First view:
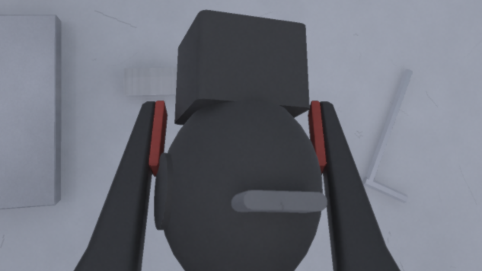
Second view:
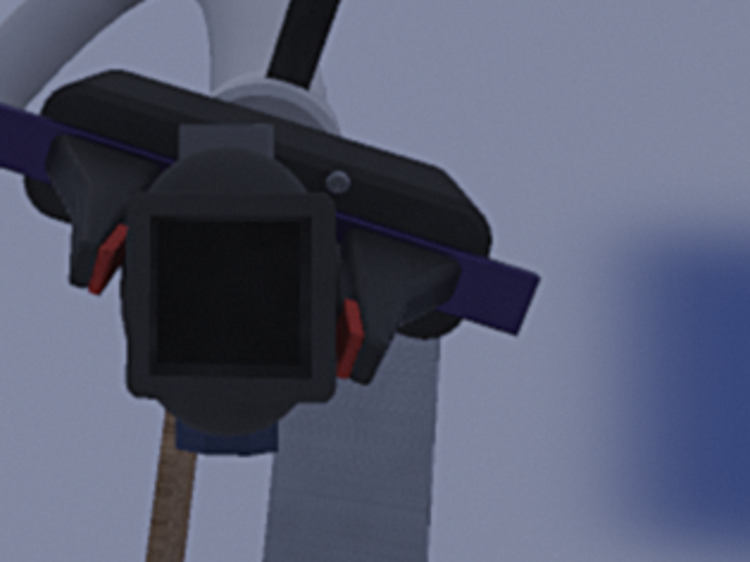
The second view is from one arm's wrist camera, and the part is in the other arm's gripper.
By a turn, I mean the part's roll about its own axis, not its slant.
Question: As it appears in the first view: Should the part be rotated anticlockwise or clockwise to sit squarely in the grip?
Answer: anticlockwise
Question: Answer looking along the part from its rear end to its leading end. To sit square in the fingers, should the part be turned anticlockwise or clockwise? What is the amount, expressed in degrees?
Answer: 18° anticlockwise
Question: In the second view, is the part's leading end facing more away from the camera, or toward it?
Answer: toward
